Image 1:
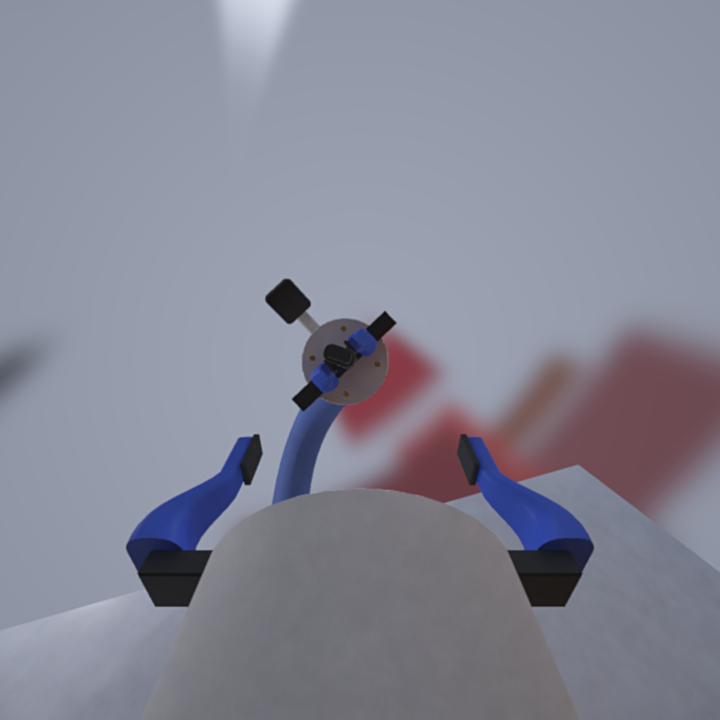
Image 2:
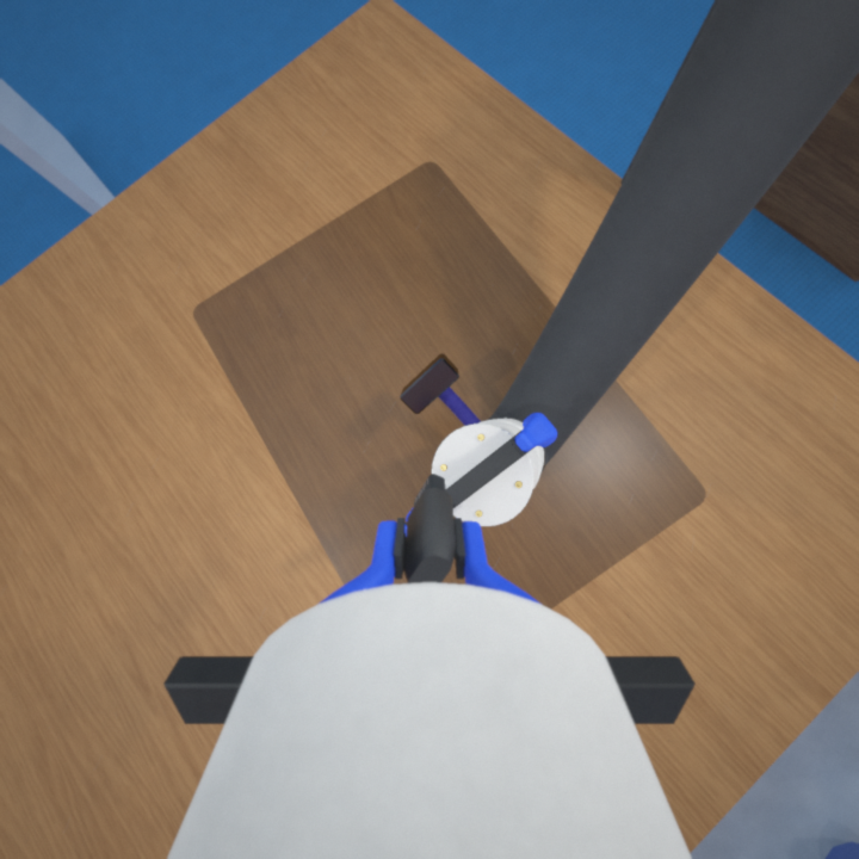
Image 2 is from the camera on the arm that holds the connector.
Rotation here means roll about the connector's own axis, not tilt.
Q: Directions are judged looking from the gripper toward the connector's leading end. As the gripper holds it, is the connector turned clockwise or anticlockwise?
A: clockwise
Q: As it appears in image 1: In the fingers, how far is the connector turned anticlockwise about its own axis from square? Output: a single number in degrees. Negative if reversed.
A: +26.9
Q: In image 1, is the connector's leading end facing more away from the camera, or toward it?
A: toward
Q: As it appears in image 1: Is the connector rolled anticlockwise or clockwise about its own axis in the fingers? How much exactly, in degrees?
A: 26.9 degrees anticlockwise
